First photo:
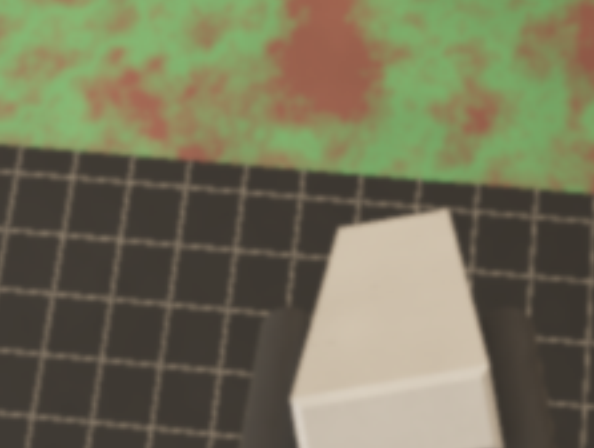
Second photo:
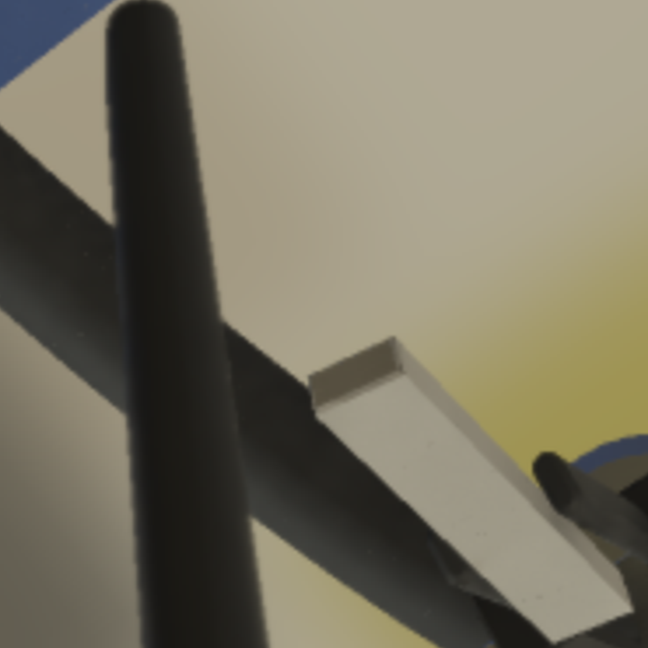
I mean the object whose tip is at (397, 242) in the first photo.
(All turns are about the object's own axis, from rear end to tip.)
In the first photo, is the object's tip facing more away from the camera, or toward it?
away

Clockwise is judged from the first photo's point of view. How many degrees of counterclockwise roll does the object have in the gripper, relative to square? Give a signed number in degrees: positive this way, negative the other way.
10

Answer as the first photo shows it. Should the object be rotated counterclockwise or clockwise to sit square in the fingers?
clockwise
